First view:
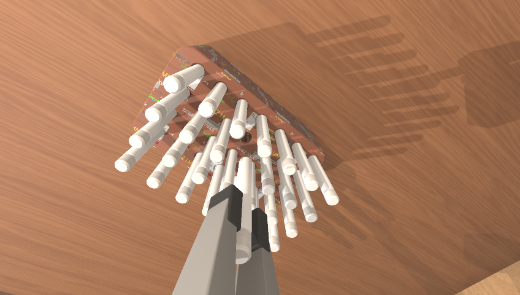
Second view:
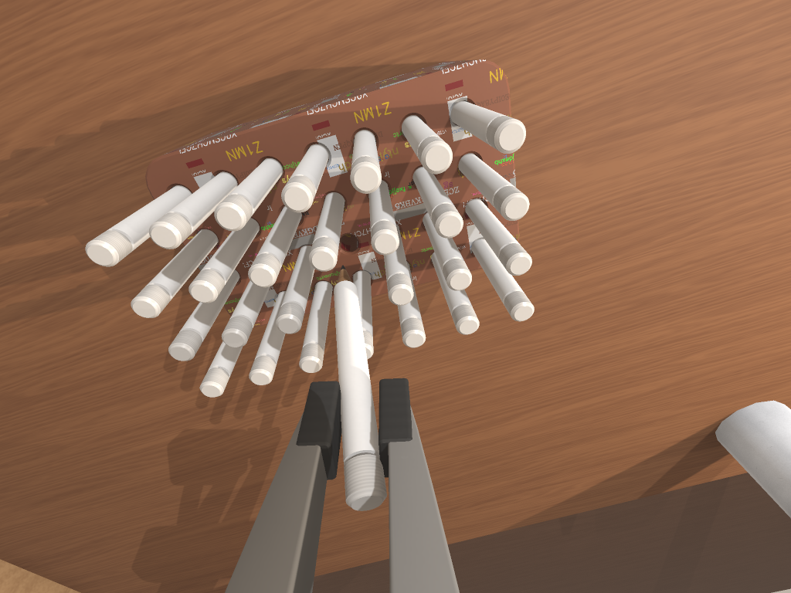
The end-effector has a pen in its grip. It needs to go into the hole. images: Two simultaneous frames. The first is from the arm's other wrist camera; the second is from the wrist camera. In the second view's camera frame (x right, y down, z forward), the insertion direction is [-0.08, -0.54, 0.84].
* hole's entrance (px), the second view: [349, 244]
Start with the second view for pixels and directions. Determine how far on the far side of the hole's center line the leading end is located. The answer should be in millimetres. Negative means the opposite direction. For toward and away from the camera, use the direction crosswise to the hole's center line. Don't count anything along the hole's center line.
-0.5
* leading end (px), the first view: [246, 153]
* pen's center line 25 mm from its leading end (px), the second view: [346, 304]
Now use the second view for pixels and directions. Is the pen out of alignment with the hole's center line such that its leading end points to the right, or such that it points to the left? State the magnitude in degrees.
6° left
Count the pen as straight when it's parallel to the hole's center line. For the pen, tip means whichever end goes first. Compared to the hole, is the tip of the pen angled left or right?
Left.
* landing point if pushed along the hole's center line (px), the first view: [247, 140]
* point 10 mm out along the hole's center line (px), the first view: [246, 143]
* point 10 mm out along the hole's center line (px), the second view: [348, 254]
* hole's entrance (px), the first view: [246, 138]
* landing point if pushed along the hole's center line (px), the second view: [345, 242]
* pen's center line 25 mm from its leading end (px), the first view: [245, 168]
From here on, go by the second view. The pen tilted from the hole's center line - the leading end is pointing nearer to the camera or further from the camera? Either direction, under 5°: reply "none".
none
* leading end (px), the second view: [342, 266]
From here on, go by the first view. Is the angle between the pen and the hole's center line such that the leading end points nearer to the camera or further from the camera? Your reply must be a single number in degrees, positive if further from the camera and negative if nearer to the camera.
+7
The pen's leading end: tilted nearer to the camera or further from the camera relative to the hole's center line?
further
